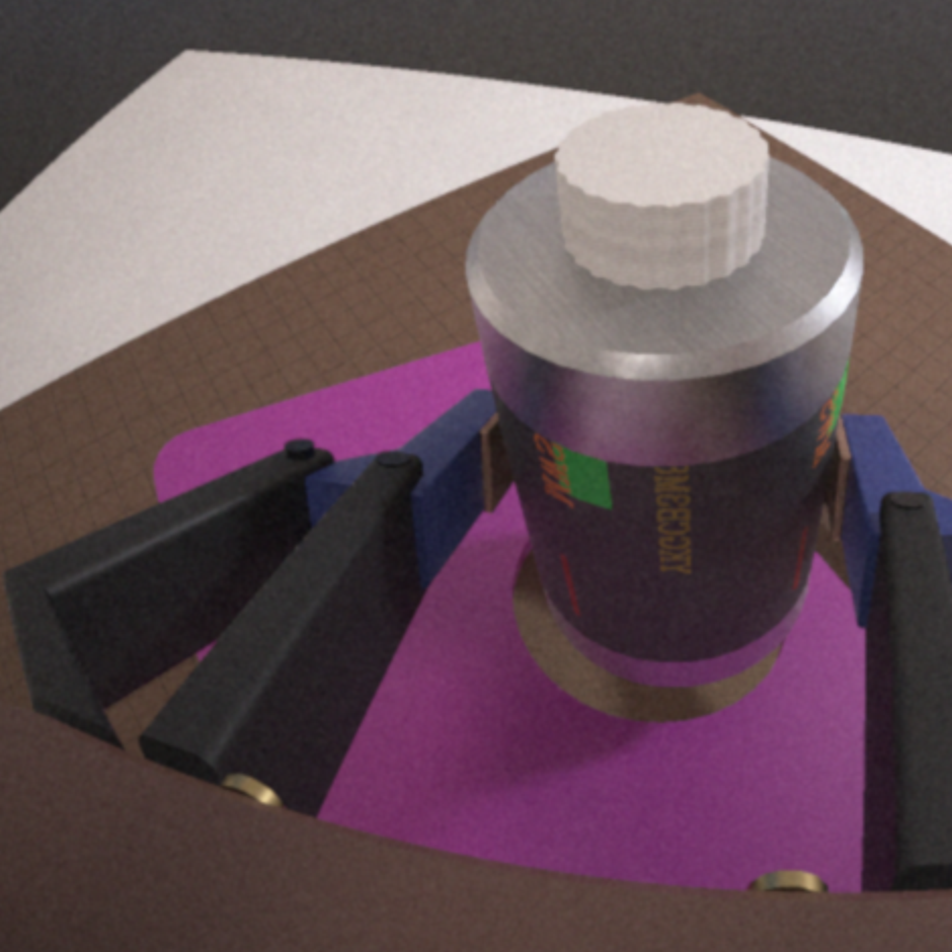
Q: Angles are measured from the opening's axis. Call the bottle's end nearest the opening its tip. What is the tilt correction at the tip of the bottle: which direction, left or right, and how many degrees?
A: Left, 9°

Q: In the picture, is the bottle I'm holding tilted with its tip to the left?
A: No

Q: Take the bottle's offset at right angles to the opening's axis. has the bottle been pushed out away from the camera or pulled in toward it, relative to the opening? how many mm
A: pulled in toward the camera, 3.0 mm

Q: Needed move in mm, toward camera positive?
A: -3.0 mm

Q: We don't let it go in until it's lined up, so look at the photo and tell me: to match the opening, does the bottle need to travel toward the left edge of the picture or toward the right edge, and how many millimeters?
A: Toward the left edge, 3.7 mm
